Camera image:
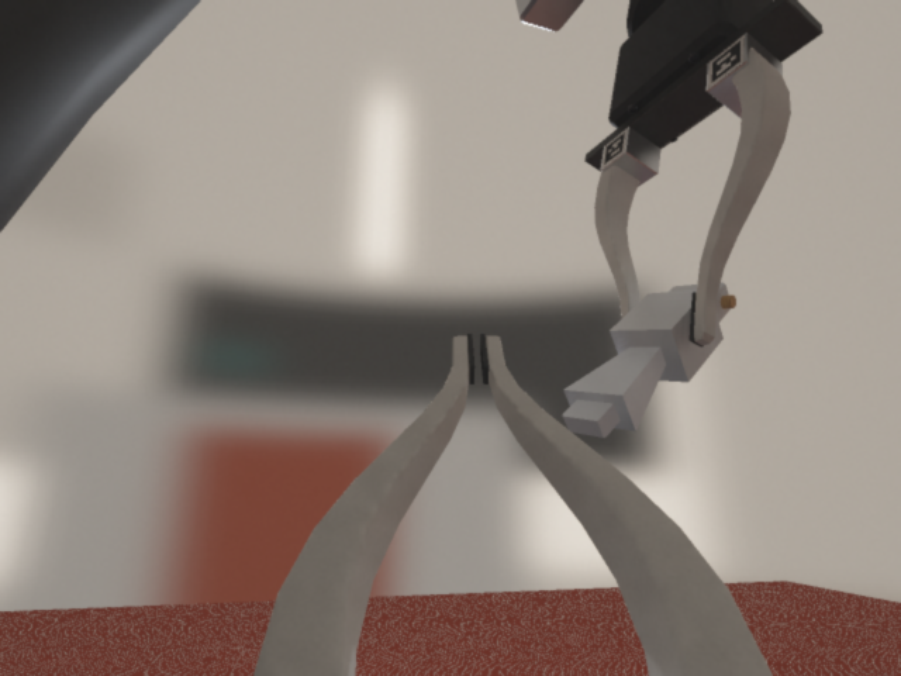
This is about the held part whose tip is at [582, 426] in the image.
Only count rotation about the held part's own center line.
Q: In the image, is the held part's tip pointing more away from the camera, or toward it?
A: Toward
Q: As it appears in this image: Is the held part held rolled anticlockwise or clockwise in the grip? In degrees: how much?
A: Clockwise, 16.6°
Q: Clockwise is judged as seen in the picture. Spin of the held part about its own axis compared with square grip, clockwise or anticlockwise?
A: Clockwise
